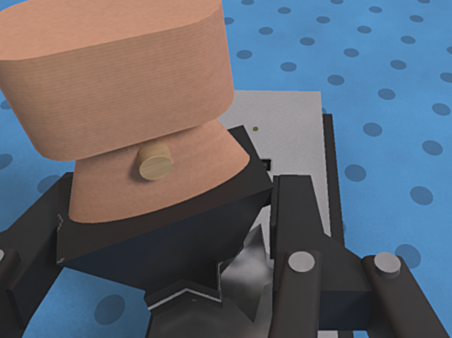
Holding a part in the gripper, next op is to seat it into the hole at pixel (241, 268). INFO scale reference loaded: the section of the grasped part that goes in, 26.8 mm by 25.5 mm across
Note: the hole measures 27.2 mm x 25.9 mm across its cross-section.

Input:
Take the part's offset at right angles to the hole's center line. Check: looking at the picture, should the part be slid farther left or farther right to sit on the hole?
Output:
Farther right
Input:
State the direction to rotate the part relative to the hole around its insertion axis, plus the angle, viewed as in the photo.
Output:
clockwise, 24°
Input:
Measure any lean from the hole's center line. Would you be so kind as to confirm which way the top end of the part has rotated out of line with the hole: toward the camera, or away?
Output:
Away
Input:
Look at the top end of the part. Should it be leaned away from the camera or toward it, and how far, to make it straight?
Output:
Toward the camera, 3 degrees
